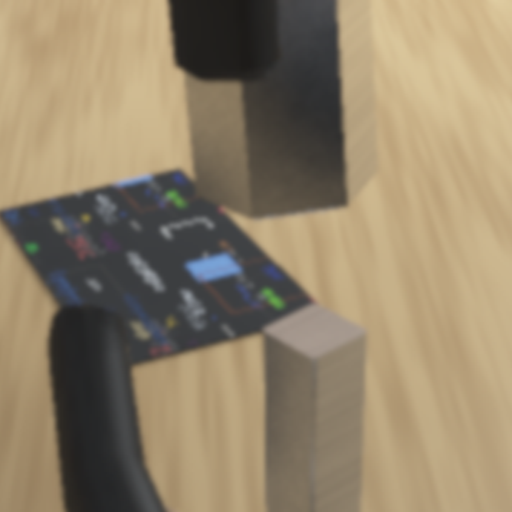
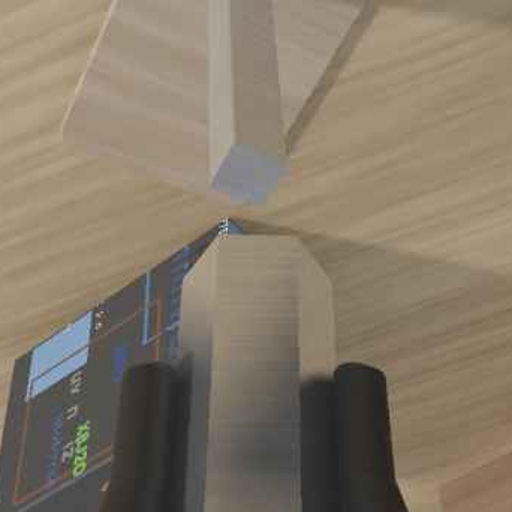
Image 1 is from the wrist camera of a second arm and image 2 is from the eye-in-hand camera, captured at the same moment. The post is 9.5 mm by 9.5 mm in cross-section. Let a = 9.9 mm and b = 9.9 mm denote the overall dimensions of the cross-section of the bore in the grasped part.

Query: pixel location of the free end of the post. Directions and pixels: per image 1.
(314, 330)

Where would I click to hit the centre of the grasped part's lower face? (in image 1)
(286, 185)

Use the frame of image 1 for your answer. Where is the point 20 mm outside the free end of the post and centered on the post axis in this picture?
(316, 189)

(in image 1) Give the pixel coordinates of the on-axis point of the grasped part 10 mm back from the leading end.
(280, 106)

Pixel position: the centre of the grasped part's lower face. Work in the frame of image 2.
(257, 279)

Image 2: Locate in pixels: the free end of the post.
(248, 176)

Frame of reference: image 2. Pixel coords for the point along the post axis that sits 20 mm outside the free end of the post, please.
(252, 260)

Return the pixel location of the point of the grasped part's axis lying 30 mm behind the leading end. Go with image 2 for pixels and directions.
(254, 451)

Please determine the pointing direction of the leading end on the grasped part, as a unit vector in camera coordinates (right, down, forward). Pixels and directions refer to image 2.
[-0.04, -0.79, 0.62]

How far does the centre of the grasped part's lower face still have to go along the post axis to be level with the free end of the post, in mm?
20 mm

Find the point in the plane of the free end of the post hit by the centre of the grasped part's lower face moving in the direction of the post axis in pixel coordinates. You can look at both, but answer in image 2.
(253, 193)

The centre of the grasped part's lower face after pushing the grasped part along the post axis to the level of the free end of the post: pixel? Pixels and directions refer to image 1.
(286, 327)

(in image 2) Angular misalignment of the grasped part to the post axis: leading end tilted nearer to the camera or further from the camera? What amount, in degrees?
Nearer, 5°

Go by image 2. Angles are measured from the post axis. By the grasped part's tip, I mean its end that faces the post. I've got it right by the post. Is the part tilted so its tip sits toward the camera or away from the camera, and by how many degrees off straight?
Tip toward the camera, 5°

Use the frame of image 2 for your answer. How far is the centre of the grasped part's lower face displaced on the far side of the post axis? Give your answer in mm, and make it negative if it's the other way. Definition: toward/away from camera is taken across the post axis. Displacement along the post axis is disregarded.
3

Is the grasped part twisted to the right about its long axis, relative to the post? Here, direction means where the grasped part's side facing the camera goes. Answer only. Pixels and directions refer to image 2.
No

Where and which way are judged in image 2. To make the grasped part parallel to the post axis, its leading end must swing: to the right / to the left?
Left
